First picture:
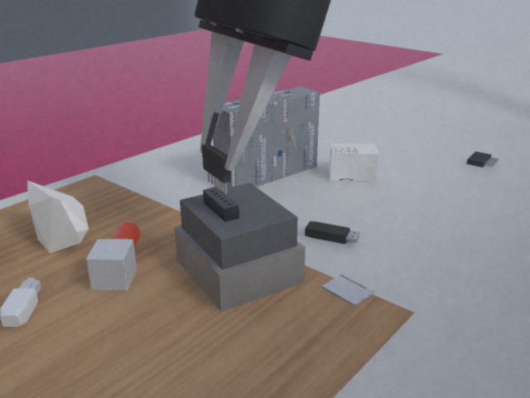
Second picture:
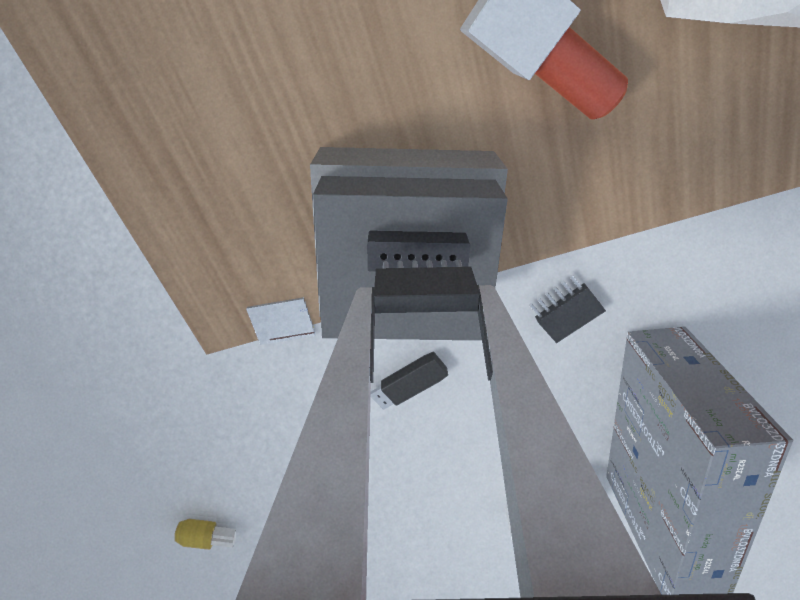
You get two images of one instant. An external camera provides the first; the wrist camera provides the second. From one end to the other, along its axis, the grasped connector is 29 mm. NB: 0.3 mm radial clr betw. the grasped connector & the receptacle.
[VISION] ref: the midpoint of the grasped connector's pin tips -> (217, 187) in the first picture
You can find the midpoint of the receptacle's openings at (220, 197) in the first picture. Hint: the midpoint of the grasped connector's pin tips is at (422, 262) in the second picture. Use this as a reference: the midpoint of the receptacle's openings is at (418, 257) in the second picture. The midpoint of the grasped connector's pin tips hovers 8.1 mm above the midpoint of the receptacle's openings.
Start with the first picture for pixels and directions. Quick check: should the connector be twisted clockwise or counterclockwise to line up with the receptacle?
clockwise
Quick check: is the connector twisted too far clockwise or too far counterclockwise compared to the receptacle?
counterclockwise
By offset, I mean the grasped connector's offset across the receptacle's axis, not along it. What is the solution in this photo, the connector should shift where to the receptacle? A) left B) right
B
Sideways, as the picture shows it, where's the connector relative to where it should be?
Too far left
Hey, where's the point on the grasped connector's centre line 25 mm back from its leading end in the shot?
(215, 155)
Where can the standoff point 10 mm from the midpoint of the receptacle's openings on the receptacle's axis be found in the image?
(219, 184)
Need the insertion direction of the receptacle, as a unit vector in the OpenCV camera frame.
[0.00, 0.90, 0.44]
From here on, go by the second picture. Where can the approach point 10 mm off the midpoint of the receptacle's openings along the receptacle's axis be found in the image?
(419, 269)
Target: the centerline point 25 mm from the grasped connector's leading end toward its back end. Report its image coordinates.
(426, 297)
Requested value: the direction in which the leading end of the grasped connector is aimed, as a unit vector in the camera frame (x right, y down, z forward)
[-0.01, -0.49, 0.87]
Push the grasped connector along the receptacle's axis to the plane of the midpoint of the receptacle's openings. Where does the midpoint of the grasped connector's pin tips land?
(420, 253)
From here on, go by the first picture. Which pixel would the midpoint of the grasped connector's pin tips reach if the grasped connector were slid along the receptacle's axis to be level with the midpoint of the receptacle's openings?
(217, 197)
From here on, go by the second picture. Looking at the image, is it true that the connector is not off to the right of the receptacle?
No
